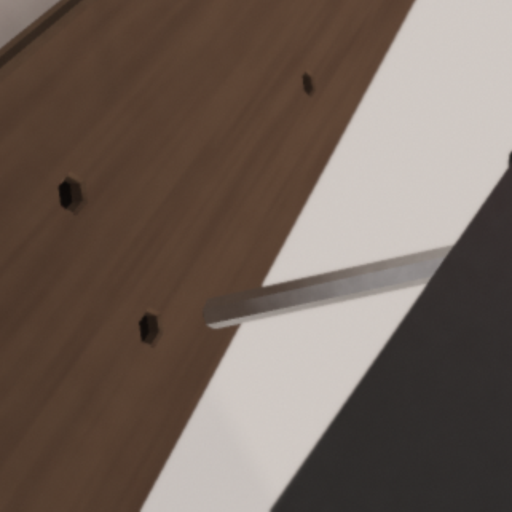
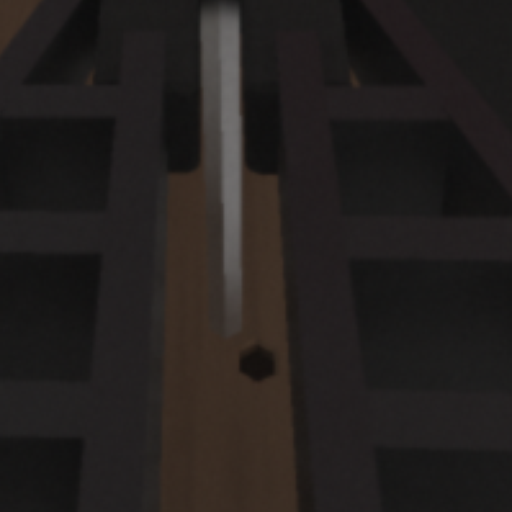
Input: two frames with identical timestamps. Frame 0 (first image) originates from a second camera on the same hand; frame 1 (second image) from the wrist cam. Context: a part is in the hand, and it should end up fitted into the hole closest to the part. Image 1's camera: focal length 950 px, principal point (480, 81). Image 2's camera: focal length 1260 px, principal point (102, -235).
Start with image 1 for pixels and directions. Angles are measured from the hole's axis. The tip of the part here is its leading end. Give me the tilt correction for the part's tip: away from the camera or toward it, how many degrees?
Away from the camera, 3°

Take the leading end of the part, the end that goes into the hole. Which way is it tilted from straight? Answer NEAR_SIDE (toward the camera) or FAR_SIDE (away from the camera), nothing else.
NEAR_SIDE

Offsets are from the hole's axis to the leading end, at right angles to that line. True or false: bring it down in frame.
True

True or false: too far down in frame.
False

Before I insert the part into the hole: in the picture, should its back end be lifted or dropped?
Dropped

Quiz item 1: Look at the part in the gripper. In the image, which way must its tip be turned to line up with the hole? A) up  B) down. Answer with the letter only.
A

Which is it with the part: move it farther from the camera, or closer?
Move it farther from the camera, 4.0 mm.
